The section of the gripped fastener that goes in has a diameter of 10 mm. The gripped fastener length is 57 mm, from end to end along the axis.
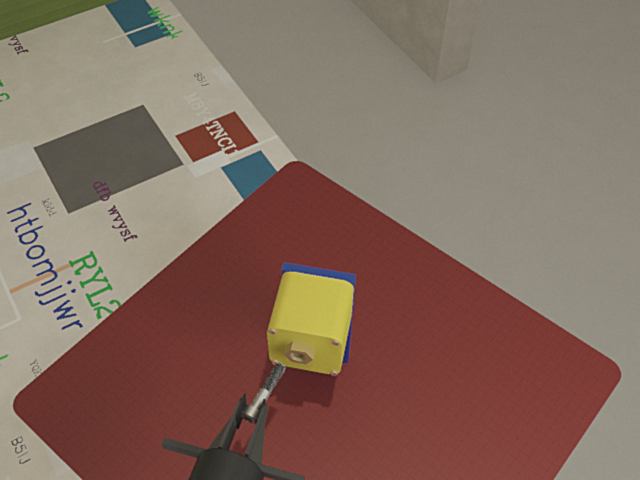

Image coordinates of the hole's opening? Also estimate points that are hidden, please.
(298, 357)

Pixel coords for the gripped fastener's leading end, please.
(281, 365)

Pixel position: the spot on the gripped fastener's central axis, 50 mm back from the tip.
(252, 412)

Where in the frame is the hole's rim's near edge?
(299, 354)

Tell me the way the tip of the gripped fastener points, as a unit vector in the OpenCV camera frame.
[0.47, -0.71, 0.53]

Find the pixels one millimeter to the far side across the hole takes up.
0.5

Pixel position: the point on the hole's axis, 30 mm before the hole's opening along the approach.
(291, 388)

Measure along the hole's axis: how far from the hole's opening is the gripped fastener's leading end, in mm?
6.0 mm

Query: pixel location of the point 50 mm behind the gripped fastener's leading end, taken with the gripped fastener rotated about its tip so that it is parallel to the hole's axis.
(268, 418)

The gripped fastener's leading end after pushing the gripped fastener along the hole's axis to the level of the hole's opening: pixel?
(282, 359)

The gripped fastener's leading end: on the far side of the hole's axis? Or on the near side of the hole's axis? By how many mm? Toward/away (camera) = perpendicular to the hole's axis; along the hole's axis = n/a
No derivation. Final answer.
far side, 12.1 mm

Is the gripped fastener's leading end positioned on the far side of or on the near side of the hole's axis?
far side

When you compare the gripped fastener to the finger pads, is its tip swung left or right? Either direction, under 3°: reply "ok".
right

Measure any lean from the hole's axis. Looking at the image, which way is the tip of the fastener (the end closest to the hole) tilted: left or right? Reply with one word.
right

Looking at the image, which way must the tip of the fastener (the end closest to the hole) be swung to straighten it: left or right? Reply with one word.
left
